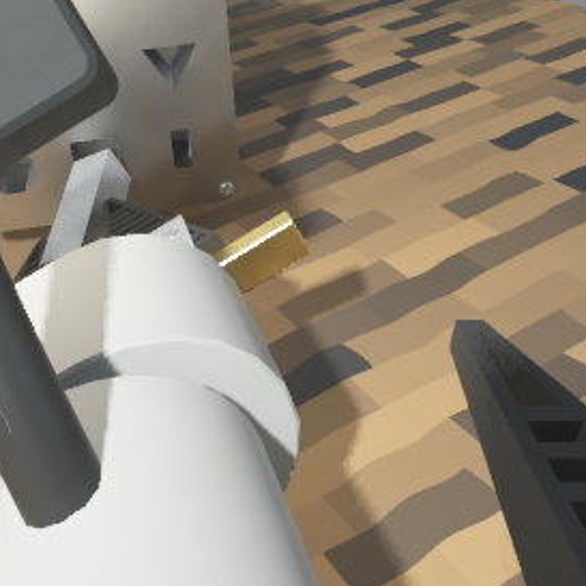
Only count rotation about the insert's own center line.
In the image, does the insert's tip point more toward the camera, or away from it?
Away
